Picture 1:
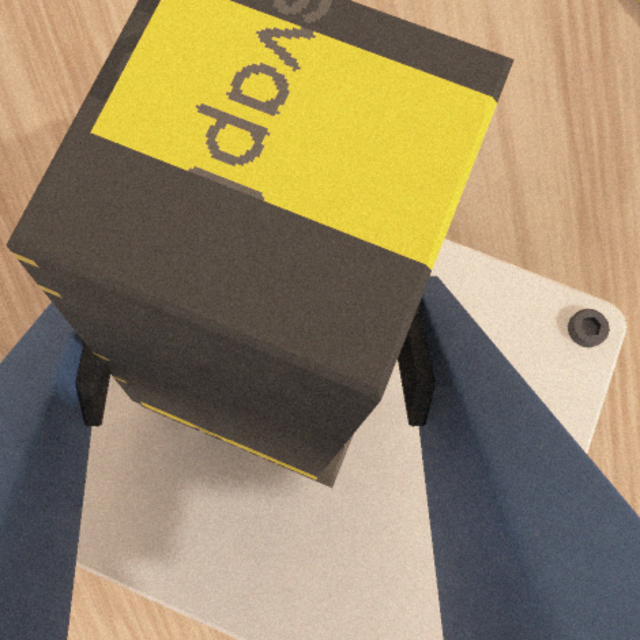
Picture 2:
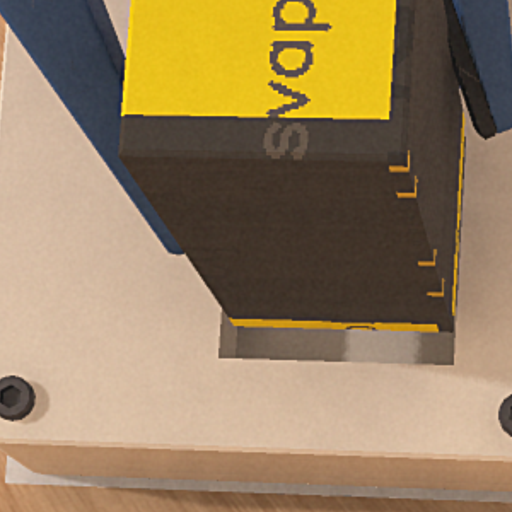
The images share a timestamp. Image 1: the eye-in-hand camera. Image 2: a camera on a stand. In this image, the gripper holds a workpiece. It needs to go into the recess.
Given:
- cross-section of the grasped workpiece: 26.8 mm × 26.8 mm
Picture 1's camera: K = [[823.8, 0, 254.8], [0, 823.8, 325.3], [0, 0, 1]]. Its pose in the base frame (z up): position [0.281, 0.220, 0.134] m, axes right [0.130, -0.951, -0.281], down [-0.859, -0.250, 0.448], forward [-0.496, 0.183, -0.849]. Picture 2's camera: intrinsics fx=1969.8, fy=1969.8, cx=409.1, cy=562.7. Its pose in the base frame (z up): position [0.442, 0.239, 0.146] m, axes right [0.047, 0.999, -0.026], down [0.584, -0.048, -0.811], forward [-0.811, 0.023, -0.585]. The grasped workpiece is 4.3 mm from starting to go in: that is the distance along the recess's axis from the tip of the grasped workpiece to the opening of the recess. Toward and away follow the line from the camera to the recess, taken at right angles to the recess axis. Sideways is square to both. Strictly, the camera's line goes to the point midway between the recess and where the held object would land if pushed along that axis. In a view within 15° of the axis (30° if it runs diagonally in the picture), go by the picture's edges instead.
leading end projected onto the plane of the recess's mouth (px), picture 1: (261, 358)
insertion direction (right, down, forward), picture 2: [0.09, 0.15, 0.98]
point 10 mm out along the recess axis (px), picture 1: (276, 334)

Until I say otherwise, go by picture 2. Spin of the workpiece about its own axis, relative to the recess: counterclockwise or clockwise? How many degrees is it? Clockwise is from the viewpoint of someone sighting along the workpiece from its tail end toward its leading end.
0°

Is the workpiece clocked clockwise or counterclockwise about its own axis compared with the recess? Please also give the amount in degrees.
0°

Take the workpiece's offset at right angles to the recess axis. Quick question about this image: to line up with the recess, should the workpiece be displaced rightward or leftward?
It should be displaced leftward.

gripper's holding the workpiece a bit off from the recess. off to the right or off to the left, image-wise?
to the right
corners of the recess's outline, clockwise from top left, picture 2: (234, 131), (466, 136), (453, 365), (218, 358)
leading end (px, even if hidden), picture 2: (350, 224)
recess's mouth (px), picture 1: (275, 352)
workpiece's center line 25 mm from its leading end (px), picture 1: (263, 297)

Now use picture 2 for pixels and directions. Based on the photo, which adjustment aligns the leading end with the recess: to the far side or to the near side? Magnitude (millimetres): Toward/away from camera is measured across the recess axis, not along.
0.9 mm to the near side
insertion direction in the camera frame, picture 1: [0.00, 0.27, 0.96]
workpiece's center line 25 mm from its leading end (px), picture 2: (321, 151)
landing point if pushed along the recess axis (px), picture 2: (354, 234)

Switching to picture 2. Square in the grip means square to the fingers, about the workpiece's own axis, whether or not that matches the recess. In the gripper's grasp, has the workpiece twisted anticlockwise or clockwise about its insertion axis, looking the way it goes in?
Clockwise

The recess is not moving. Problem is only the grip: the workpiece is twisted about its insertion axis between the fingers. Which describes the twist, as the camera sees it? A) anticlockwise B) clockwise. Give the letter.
B
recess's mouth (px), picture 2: (342, 246)
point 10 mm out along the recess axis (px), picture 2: (331, 221)
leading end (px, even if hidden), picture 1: (261, 351)
